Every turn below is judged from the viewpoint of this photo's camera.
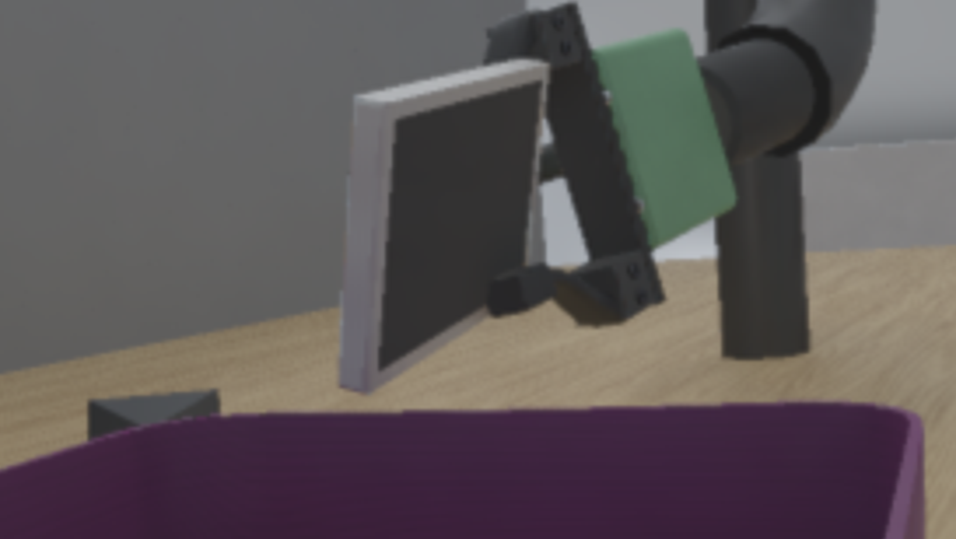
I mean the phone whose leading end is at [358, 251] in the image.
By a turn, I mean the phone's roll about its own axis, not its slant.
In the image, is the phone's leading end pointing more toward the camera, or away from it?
toward

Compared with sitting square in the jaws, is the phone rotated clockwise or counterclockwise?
clockwise
